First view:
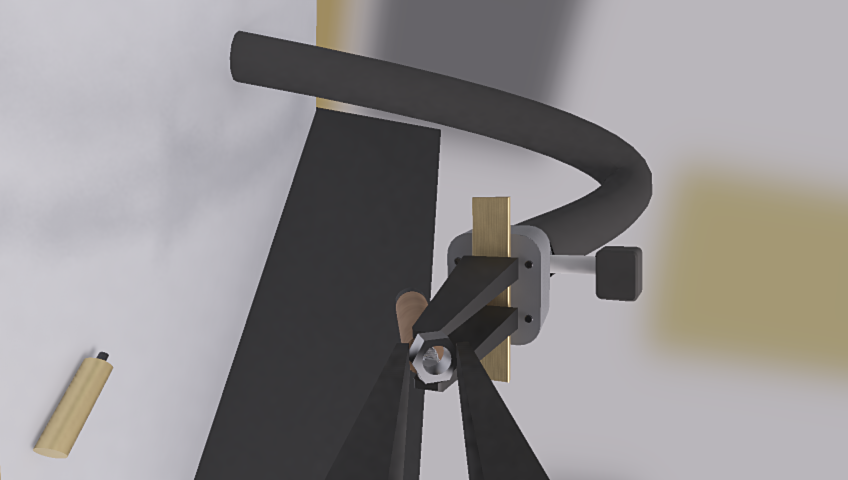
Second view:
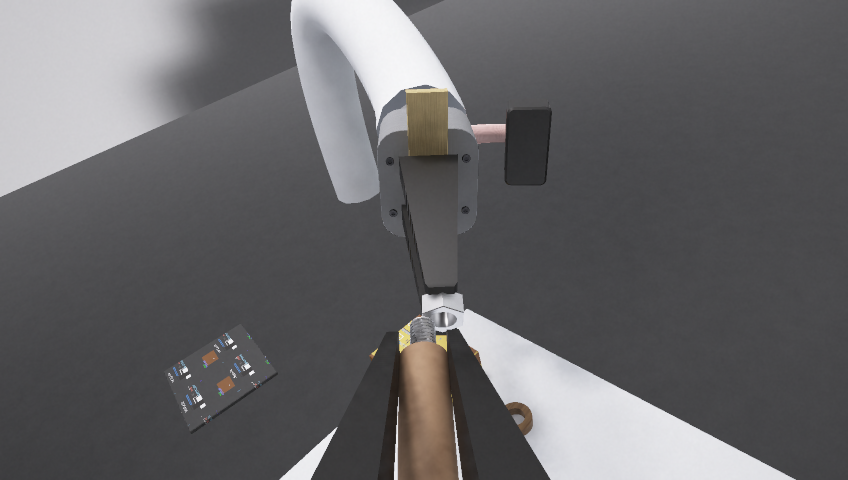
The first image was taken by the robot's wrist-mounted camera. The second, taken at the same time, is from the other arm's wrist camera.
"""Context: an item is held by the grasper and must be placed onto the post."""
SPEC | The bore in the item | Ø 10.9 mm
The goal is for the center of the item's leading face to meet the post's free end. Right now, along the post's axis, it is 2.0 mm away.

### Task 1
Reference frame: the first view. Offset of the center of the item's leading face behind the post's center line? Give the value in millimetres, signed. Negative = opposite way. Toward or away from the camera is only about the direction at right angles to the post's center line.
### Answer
-7.8
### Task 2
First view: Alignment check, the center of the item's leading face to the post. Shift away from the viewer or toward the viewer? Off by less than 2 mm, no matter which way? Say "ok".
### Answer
away
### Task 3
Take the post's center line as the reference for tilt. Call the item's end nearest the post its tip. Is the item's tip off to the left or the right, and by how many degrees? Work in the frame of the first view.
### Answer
The left, 10°
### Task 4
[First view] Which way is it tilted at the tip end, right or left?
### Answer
left
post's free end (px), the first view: (429, 370)
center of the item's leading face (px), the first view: (430, 352)
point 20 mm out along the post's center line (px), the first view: (436, 394)
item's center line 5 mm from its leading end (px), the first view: (434, 357)
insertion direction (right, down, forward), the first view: [-0.10, -0.15, 0.98]
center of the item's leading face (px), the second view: (442, 320)
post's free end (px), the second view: (422, 324)
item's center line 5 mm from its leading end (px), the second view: (442, 309)
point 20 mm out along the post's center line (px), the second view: (421, 289)
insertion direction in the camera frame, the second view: [0.03, 0.60, -0.80]
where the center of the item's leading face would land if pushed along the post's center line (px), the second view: (443, 323)
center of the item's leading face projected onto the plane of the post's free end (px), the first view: (429, 350)
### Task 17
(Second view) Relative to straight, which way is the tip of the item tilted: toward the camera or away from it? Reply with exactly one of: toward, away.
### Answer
away
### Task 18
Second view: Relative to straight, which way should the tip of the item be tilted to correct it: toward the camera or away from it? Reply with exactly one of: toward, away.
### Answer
toward
